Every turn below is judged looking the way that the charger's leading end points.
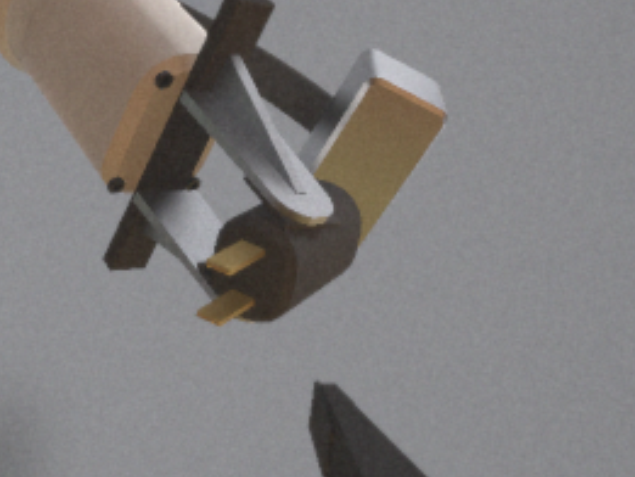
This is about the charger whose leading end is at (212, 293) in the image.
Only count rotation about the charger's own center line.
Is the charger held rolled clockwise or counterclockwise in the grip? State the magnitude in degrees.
18° clockwise
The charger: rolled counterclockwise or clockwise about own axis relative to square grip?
clockwise
